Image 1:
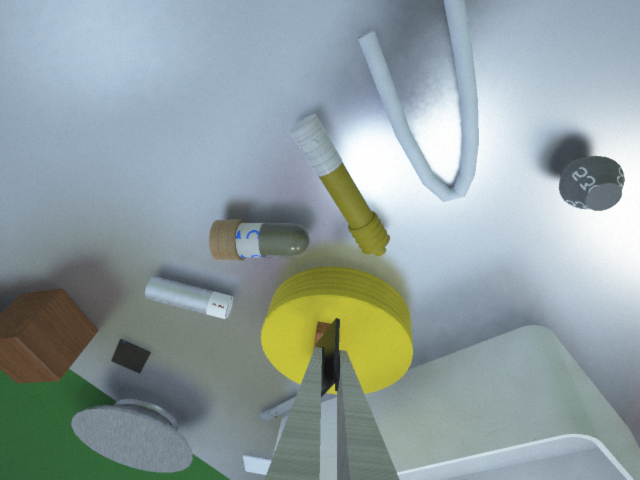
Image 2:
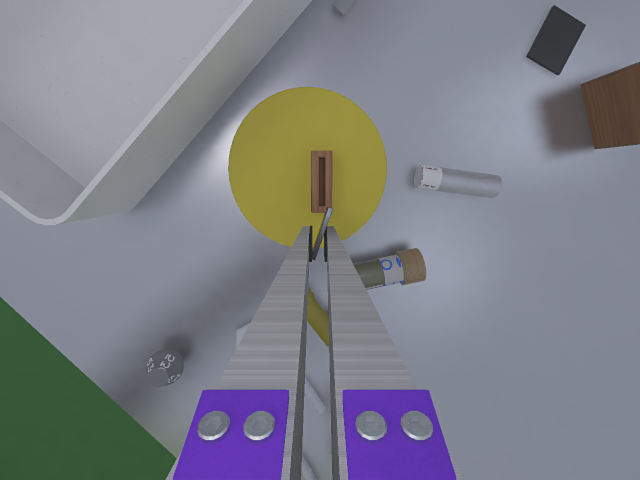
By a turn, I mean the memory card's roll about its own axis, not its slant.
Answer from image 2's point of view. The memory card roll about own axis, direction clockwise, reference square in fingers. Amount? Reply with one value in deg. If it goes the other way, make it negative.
+19
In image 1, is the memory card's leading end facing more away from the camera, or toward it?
Away
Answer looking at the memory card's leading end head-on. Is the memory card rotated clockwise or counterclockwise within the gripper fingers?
Counterclockwise
